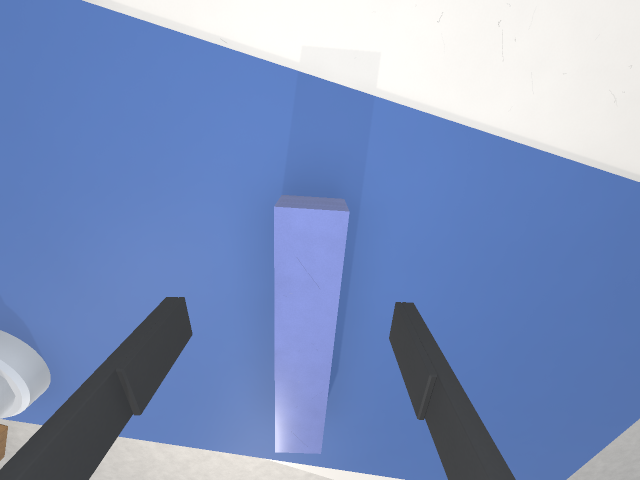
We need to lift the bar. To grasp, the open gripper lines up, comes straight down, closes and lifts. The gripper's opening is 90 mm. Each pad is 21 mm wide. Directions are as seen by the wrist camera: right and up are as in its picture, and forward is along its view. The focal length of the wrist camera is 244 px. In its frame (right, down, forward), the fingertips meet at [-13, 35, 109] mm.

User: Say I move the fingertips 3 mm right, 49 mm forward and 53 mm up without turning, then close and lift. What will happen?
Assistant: It's held firmly, and lifts cleanly.

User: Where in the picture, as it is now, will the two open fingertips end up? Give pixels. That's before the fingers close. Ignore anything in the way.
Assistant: [234, 209] and [373, 213]

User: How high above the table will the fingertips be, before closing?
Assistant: 4 mm
